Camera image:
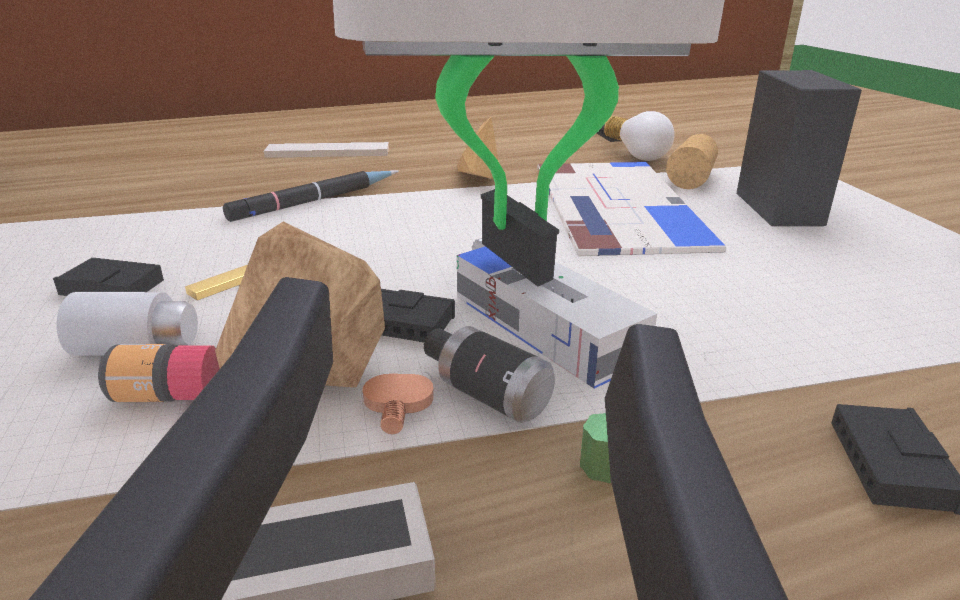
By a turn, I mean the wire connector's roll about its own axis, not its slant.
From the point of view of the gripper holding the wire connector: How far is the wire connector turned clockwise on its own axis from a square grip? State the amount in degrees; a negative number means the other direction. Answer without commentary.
-24
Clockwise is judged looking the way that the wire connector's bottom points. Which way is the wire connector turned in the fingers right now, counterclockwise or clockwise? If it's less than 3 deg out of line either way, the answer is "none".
counterclockwise
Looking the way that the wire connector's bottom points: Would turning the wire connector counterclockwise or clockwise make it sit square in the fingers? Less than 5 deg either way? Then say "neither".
clockwise
